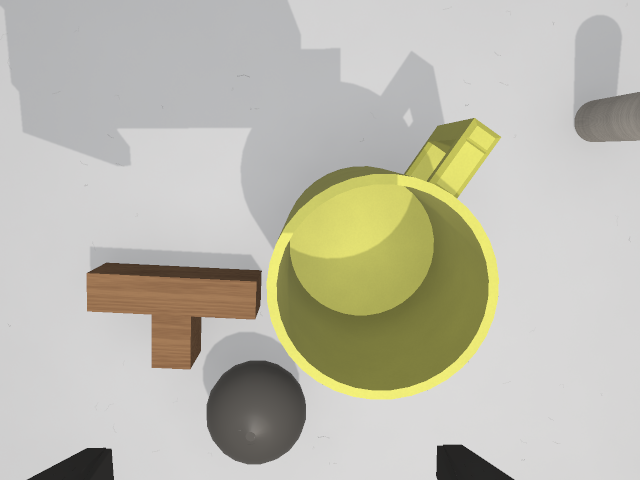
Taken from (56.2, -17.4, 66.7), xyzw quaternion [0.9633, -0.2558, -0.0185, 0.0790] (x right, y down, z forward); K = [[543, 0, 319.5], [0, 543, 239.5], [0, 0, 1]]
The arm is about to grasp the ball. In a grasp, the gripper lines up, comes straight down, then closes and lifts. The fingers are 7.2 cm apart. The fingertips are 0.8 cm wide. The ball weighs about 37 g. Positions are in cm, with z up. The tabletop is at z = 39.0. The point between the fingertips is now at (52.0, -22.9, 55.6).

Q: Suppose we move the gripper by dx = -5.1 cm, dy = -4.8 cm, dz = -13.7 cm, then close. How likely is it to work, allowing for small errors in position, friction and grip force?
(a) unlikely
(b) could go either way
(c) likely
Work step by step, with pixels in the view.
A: Open fingertips: (183, 431) and (329, 430)
Their height above the table: 2.9 cm
Way in: clear.
The fingers overlap it by 1.9 cm from their tips.
Width at the pads: 4.6 cm
Once gripped, the pads press on it about 20° from head-on.
Weight: about 37 g
Center of mass: (256, 410), 0.8 cm horizontally from the middle of where it's gripped
The pads can hold that.
Answer: c

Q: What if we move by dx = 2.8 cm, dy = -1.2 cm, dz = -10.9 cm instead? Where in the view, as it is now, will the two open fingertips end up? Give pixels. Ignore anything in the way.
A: (280, 309) and (452, 308)
